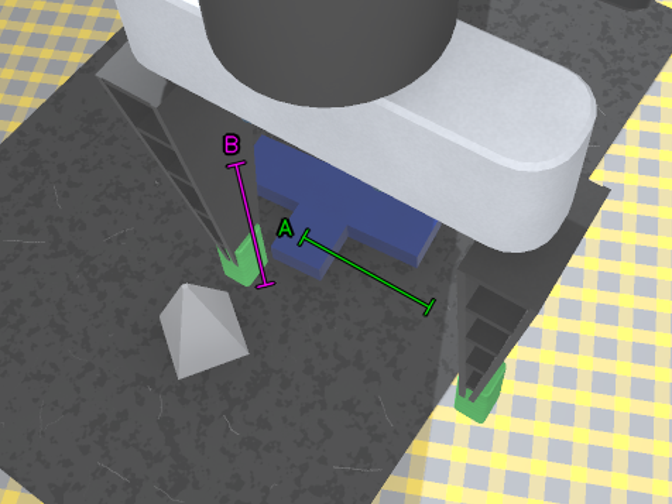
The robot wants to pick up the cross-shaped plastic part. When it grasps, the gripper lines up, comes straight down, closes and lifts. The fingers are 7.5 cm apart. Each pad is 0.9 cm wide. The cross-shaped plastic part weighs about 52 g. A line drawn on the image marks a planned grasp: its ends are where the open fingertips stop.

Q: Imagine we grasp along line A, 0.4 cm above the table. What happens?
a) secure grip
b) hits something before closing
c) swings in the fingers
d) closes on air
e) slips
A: b
